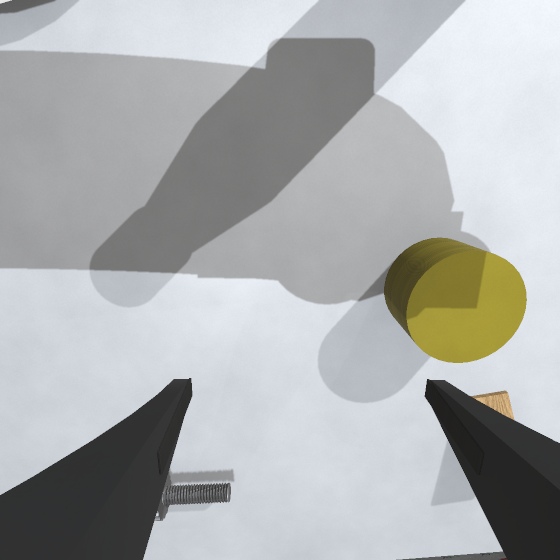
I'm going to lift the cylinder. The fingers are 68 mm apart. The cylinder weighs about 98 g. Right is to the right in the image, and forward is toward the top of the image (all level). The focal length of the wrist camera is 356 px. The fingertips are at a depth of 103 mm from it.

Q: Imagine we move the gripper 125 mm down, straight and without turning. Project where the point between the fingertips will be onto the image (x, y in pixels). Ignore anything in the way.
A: (291, 274)

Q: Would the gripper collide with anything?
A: Yes.
